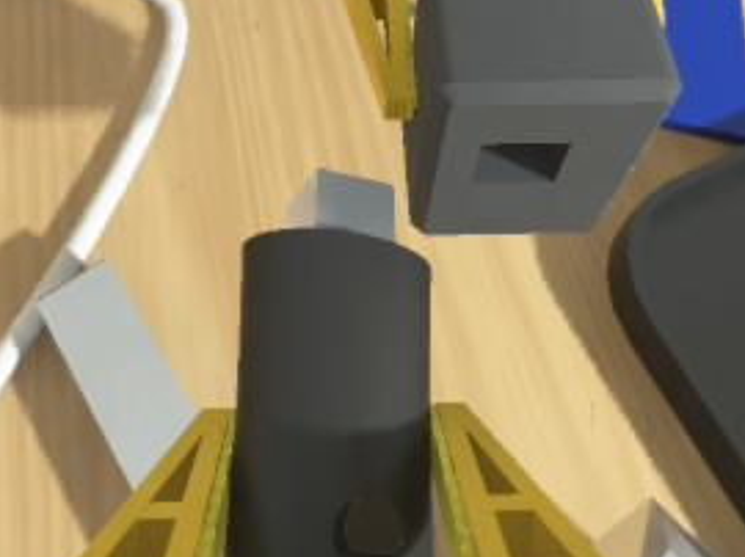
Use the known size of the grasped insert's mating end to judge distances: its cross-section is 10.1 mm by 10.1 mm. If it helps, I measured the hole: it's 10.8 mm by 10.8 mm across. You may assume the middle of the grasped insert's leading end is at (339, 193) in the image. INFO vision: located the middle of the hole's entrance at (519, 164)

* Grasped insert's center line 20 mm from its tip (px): (335, 361)
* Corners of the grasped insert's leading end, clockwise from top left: (318, 167), (391, 184), (358, 216), (289, 201)
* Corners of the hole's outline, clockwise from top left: (481, 144), (572, 142), (553, 182), (470, 183)
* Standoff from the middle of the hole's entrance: 2 mm
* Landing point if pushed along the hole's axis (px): (339, 179)
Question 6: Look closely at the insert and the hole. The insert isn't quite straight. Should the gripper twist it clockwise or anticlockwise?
anticlockwise
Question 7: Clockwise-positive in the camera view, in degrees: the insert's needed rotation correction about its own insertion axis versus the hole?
-23°
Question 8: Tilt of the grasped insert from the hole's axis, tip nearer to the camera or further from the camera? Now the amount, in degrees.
Further, 4 deg
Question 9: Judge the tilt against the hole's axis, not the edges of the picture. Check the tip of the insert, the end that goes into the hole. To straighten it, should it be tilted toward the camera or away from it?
Toward the camera
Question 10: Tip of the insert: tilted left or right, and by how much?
Right by 2°
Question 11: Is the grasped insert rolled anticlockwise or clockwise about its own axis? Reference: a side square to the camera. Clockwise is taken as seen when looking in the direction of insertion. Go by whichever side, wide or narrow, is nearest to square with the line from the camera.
Clockwise
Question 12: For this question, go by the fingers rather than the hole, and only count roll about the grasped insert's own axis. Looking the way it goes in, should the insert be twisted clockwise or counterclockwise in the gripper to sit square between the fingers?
It should be twisted counterclockwise in the gripper.
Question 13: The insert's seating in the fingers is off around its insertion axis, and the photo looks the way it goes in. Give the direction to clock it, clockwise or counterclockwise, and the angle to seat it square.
counterclockwise, 24°
